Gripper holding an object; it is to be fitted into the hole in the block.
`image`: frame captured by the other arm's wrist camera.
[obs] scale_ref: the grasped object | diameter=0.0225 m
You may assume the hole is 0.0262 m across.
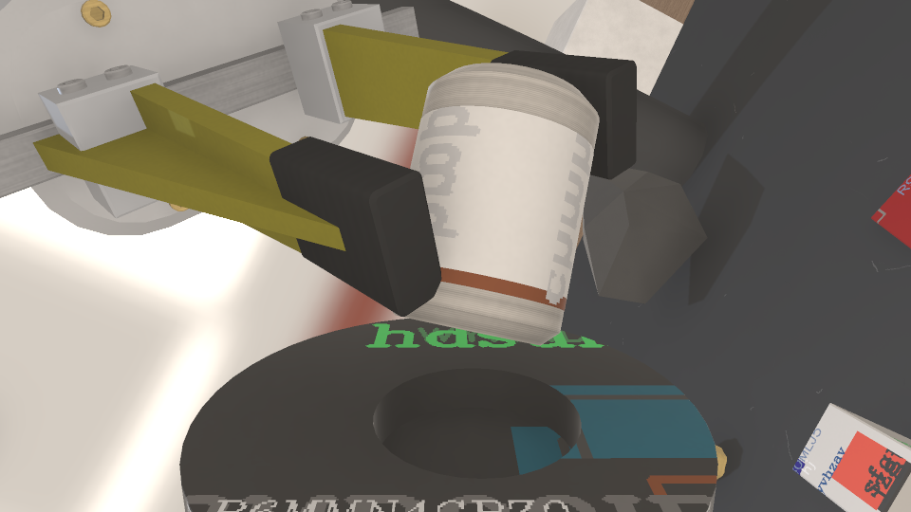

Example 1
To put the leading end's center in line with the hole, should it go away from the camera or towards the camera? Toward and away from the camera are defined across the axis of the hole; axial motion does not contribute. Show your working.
Leading end at (467, 330), hole at (476, 414)
Gap along the axis ≈ 10.8 mm
Pushed straight in, it lands at (466, 407)
Its miss has a component of 6.6 px away from the camera
Scale that way ≈ 4.02 px/mm
Offset = 6.6 / 4.02 = 1.6 mm
So: towards
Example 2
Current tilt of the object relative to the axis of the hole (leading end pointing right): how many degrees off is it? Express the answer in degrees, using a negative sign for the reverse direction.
-11
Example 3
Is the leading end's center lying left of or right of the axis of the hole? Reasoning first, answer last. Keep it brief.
Leading end at (467, 330), hole at (476, 414)
Gap along the axis ≈ 10.8 mm
Pushed straight in, it lands at (466, 407)
Its miss has a component of 9.9 px left
Scale that way ≈ 7.78 px/mm
Offset = 9.9 / 7.78 = 1.3 mm
So: left
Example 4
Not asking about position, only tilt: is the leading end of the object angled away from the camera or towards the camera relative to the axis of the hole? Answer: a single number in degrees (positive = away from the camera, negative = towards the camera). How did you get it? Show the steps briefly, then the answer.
If it were straight, the object would be seen about 67° from end-on
It's seen about 90° from end-on
Its rear end leans 90 - 67 = 23° away from the camera, so its leading end points towards the camera
So: -23
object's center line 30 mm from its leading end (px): (513, 103)
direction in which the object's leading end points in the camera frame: [-0.20, 0.97, -0.11]
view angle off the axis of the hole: 60°
